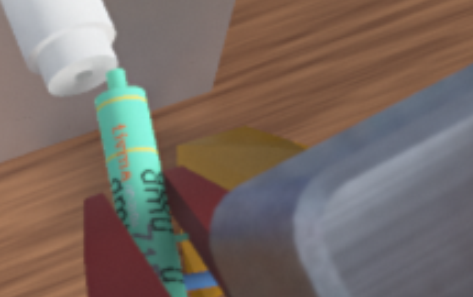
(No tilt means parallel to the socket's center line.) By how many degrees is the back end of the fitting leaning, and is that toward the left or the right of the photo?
11°, toward the left.
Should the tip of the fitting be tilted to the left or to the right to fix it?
The tip should be tilted to the left.
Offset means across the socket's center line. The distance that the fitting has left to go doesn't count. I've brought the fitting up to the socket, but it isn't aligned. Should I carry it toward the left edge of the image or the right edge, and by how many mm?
The left edge, 6.0 mm
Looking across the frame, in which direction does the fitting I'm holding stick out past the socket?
To the right.
